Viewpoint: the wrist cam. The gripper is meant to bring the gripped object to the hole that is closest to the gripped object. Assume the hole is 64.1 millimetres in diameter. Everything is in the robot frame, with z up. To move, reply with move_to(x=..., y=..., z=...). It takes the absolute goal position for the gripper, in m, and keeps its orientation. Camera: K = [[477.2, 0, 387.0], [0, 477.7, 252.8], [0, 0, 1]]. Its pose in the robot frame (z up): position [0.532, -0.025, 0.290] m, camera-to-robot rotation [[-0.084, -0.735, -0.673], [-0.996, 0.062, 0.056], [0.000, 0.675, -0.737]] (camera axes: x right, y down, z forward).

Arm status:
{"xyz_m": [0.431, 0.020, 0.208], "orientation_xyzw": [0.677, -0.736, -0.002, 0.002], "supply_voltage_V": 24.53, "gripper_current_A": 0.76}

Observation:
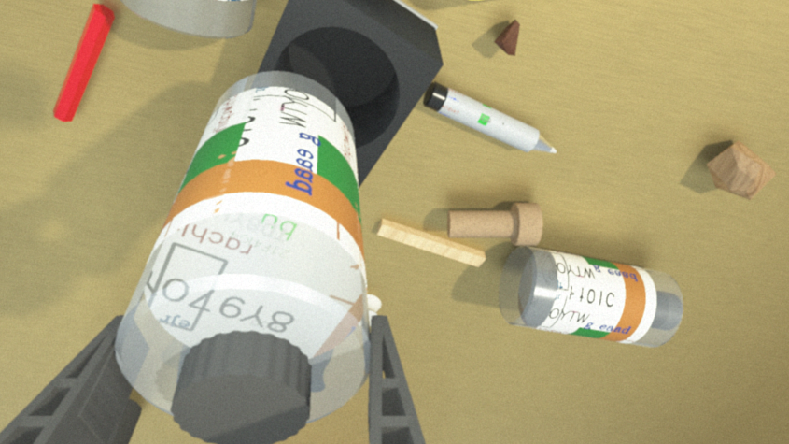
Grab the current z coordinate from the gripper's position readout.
0.208 m
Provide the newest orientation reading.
[0.677, -0.736, -0.002, 0.002]
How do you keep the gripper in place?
move_to(x=0.431, y=0.020, z=0.208)
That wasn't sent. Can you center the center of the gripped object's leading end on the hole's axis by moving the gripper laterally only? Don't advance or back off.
move_to(x=0.433, y=-0.001, z=0.208)
